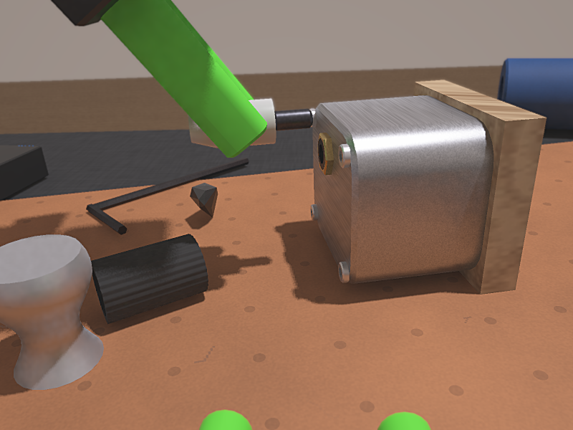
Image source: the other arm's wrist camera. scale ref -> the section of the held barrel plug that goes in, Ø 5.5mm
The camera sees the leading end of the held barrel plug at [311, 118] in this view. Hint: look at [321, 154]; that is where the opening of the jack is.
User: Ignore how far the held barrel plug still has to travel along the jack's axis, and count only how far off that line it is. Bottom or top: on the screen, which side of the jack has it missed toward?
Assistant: top

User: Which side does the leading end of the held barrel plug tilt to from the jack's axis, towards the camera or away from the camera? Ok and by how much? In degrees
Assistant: 0°

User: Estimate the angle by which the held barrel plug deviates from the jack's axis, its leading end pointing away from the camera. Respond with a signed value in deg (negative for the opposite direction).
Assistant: 0

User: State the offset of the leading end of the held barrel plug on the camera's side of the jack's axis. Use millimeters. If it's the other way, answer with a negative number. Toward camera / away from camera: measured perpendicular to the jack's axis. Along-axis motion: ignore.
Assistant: 4

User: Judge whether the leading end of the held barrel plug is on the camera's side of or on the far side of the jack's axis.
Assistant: Camera's side
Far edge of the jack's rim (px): [319, 153]
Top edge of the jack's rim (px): [320, 144]
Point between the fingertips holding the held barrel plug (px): [246, 132]
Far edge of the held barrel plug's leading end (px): [310, 118]
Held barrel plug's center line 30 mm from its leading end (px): [204, 126]
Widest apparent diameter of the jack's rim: 20 px
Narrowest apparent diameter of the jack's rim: 4 px
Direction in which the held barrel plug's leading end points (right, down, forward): [0.99, -0.10, 0.12]
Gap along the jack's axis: 3 mm
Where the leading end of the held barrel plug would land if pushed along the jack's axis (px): [321, 117]
